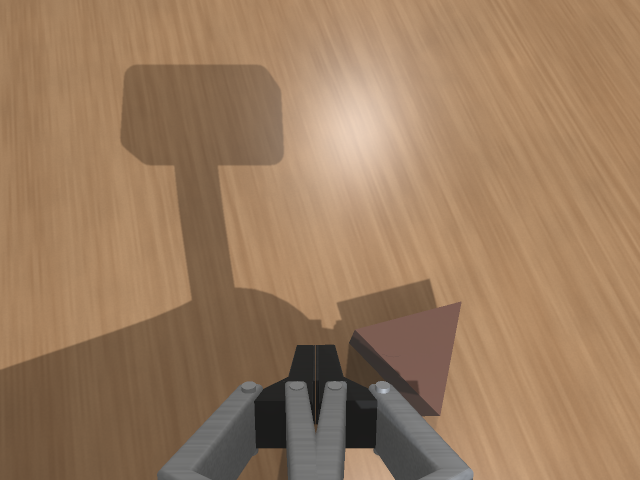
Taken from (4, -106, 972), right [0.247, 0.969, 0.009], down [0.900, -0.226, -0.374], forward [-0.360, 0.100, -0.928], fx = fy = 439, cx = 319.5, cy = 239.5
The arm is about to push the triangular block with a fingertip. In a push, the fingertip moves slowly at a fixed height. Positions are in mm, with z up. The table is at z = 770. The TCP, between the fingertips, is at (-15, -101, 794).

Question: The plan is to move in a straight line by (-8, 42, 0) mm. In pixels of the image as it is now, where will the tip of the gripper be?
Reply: (410, 317)

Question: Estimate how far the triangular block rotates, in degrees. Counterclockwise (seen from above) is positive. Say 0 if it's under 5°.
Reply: -38
